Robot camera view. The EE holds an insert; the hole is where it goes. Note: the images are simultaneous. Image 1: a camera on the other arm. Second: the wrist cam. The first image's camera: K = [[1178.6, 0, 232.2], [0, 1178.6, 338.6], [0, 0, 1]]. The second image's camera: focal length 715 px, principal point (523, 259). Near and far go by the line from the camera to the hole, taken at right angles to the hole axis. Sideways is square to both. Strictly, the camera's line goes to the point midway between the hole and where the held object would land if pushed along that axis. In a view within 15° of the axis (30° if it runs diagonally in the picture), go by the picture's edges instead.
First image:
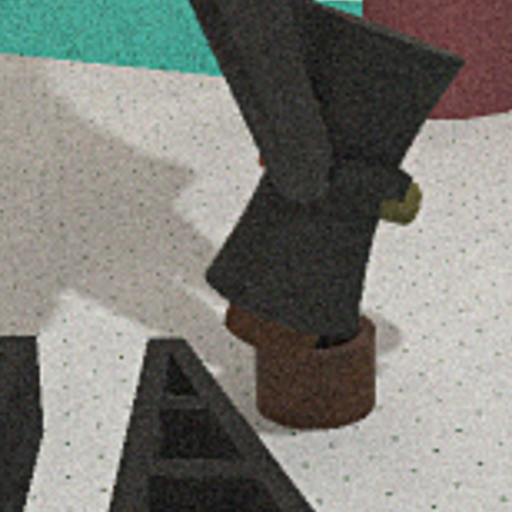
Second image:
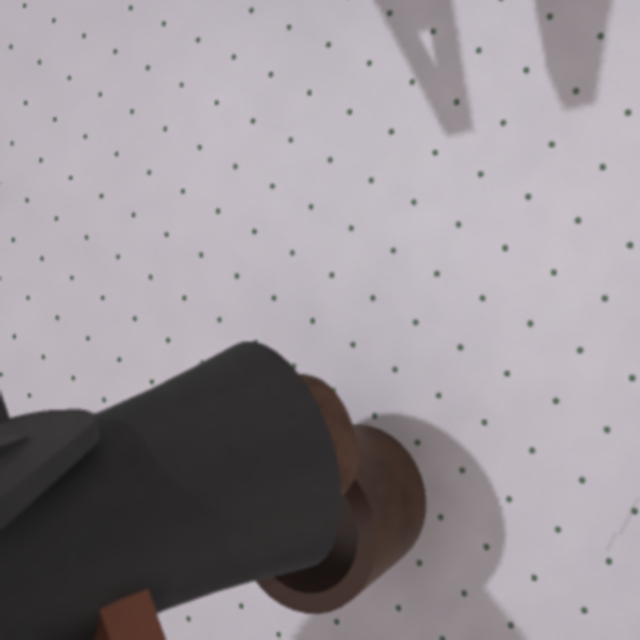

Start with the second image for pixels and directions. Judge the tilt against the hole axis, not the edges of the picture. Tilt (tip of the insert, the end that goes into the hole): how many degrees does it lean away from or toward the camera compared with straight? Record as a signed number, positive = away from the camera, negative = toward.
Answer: -23°
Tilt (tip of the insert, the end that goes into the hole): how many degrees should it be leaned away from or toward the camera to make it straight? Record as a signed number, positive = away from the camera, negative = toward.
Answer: 23°
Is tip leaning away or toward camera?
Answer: toward
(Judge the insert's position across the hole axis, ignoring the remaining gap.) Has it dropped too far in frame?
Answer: No
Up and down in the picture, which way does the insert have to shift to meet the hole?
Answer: Down
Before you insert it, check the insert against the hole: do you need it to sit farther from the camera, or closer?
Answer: Farther
